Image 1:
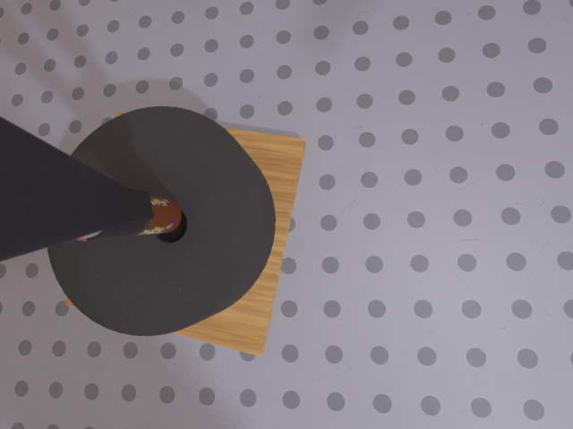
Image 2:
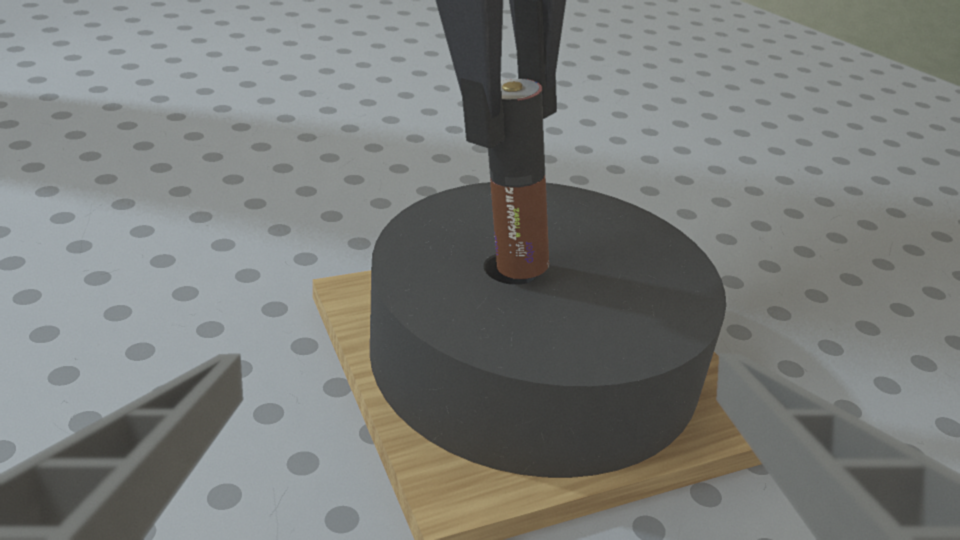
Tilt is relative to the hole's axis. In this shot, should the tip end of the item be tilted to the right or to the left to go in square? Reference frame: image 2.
It should be tilted to the left.
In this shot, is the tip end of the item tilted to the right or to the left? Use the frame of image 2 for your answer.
It's tilted to the right.
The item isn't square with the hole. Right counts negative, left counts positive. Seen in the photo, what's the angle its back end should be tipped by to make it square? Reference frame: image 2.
-10°
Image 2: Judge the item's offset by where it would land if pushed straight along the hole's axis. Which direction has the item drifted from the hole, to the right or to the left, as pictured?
It has drifted to the right.
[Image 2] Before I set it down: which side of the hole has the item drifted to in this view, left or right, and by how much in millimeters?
Right, 4 millimeters
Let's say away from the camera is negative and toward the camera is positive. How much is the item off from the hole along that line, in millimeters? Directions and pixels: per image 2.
+3 mm
